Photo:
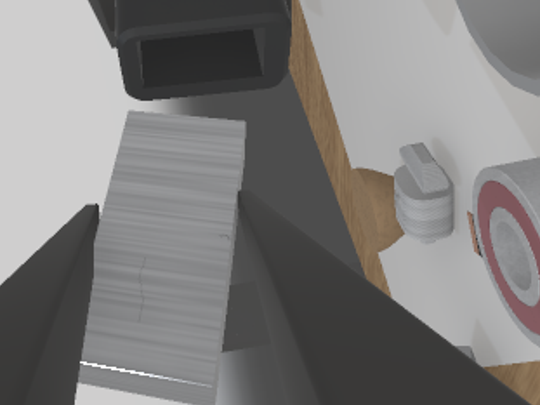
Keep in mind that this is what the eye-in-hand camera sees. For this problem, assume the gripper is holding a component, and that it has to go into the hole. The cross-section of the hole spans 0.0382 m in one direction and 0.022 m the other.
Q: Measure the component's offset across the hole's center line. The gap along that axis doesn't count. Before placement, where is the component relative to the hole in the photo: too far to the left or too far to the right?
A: It's too far to the left.
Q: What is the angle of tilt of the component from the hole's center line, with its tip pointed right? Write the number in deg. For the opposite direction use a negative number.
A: 14
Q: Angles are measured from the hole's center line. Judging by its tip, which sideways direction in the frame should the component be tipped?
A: Left
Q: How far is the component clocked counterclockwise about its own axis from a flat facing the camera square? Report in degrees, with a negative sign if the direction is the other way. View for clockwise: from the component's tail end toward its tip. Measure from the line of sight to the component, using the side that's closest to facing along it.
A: 9
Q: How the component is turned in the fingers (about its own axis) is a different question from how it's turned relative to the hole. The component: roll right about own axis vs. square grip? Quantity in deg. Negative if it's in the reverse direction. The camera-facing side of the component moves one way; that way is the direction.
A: 0
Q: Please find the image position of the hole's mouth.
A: [201, 59]
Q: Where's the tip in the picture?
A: [187, 132]
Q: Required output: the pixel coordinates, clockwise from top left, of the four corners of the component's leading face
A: [128, 109], [245, 120], [245, 154], [134, 142]
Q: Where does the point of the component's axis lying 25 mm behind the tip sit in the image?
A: [172, 210]
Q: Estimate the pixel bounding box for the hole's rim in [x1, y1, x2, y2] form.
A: [135, 27, 265, 88]
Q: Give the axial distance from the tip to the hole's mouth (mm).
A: 27
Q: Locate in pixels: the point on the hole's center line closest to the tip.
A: [211, 130]
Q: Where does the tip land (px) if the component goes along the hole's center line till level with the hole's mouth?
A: [179, 61]
